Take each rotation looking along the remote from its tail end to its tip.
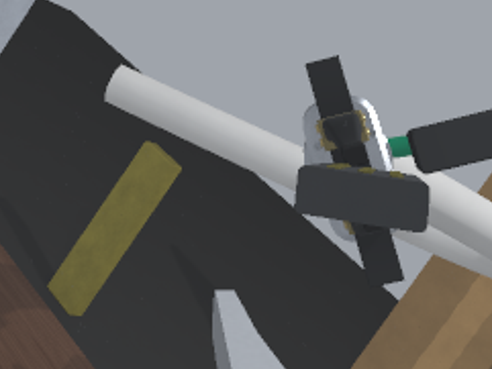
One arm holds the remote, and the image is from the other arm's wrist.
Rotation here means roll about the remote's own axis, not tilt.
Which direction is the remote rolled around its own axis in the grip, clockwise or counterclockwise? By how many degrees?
Counterclockwise, 21.5 degrees
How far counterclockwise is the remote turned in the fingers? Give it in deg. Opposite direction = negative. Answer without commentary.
21.5
